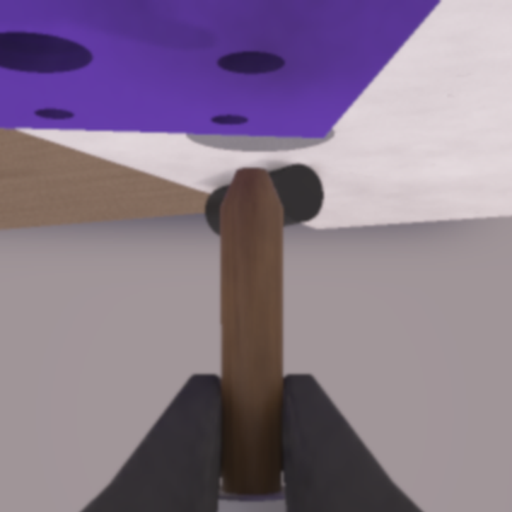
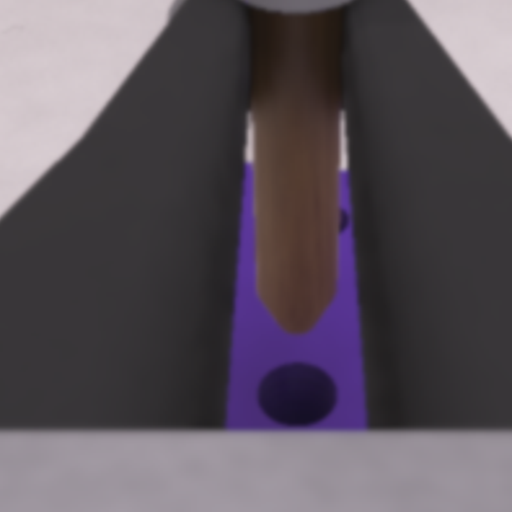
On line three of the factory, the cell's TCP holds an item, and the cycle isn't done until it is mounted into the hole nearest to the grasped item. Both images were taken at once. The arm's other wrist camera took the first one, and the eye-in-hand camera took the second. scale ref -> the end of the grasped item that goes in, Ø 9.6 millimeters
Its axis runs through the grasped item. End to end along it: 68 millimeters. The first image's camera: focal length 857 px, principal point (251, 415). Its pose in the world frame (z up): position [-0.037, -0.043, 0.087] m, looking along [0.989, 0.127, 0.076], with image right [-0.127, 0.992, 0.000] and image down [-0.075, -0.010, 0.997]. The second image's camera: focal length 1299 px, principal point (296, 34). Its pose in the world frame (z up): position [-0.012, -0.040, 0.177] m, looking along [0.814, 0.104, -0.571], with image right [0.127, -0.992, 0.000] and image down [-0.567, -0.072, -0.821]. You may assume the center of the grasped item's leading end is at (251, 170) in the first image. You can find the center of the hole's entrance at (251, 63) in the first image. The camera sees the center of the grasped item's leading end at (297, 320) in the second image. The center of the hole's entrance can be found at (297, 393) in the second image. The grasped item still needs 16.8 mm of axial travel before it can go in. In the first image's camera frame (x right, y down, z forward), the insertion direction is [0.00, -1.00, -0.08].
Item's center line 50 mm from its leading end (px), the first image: (252, 495)
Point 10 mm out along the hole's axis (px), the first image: (251, 129)
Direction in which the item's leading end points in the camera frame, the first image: [0.00, -1.00, -0.07]
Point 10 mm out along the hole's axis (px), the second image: (297, 340)
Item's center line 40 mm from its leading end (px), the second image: (296, 49)
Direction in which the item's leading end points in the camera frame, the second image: [0.00, 0.82, 0.57]
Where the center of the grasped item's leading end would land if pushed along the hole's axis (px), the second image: (297, 411)
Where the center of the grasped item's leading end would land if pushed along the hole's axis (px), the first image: (251, 56)

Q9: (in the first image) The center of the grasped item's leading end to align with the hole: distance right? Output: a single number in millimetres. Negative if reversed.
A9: 0.0

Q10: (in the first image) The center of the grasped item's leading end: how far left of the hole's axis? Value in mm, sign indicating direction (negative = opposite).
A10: 0.0

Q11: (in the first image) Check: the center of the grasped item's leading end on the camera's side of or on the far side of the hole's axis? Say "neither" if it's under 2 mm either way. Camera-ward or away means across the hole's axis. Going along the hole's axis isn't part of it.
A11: Camera's side
